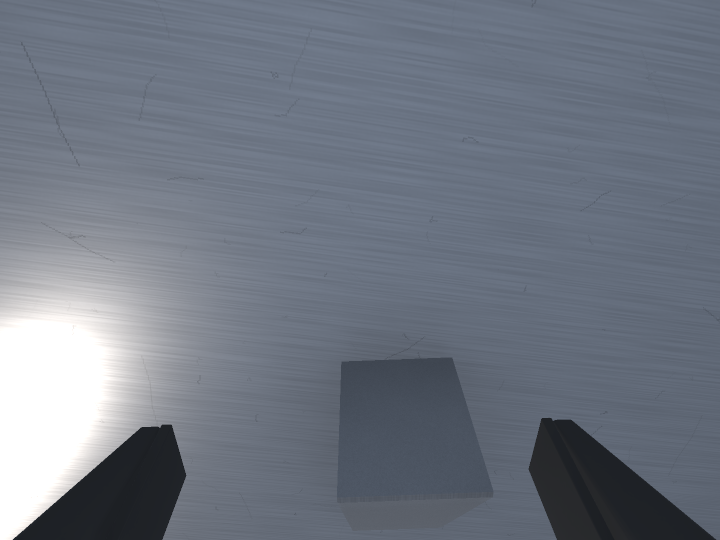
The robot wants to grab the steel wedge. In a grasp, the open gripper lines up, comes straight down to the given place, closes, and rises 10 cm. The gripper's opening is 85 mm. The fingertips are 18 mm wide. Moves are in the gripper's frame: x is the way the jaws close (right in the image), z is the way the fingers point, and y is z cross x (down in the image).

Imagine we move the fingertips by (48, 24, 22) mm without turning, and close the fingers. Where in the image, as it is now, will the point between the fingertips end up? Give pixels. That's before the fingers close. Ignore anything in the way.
(513, 439)

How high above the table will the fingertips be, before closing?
21 mm

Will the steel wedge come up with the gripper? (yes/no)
no

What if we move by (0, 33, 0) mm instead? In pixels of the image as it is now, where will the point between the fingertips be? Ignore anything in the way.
(360, 528)

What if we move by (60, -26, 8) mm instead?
(614, 335)

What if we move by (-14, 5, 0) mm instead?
(301, 460)
